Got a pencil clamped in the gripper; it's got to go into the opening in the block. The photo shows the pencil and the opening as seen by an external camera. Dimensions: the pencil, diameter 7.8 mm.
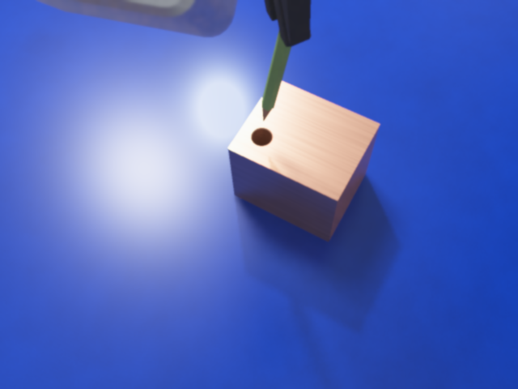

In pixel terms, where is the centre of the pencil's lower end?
(263, 121)
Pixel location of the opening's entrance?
(261, 136)
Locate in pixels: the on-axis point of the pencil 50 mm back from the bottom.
(278, 65)
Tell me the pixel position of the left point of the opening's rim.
(251, 137)
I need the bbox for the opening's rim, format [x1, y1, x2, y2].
[251, 128, 272, 145]
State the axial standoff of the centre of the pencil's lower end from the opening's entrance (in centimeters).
1.6 cm
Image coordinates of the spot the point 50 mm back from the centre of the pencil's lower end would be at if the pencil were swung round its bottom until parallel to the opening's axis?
(261, 62)
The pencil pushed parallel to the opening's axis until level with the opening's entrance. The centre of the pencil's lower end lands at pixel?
(263, 136)
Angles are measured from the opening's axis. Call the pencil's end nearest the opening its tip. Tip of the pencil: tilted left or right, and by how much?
Left by 9.0°
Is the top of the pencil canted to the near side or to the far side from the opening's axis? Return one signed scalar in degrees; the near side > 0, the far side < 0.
1.4
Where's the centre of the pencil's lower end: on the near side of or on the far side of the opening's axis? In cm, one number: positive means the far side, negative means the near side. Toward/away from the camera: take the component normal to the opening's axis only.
0.0
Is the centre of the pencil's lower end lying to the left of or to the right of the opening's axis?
Right
